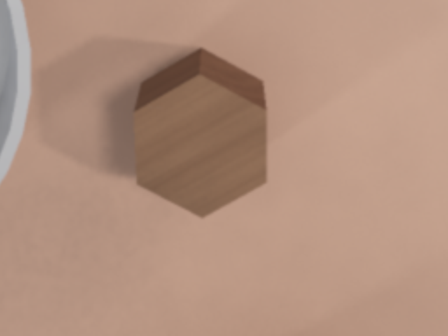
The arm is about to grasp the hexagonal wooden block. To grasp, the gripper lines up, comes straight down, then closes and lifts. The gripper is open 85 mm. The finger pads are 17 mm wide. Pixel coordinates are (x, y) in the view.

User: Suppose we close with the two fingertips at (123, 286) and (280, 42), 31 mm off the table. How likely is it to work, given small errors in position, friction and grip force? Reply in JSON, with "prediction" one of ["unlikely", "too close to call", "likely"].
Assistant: {"prediction": "too close to call"}
